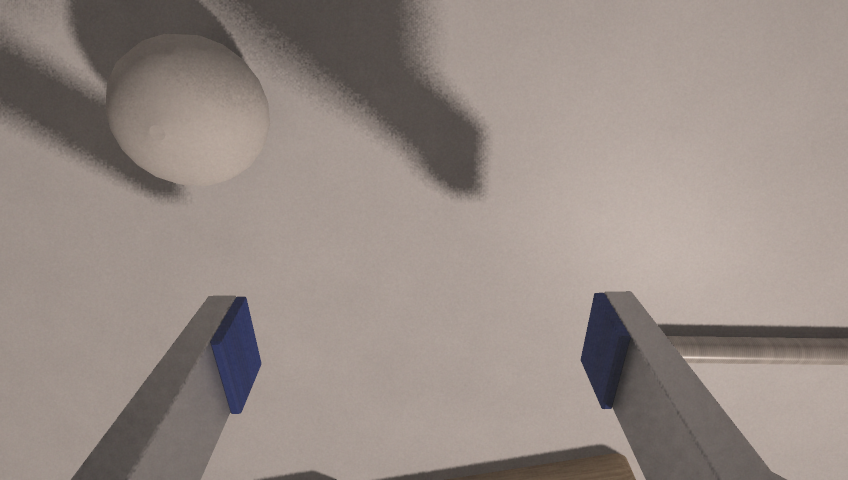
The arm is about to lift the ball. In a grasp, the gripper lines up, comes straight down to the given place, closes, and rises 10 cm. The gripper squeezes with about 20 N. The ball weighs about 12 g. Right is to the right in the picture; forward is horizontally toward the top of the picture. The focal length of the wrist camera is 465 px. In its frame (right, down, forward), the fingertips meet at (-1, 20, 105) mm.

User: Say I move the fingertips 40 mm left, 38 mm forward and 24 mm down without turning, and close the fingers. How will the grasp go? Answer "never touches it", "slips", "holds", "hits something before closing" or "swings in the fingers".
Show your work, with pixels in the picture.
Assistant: Open fingertips: (85, 137) and (410, 134)
Their height above the table: 19 mm
Way in: clear.
The fingers overlap it by 15 mm from their tips.
Width at the pads: 32 mm
Once gripped, the pads press on it about 10° from head-on.
Weight: about 12 g
Center of mass: (193, 112), 5 mm horizontally from the middle of where it's gripped
The pads can hold that.
Answer: holds
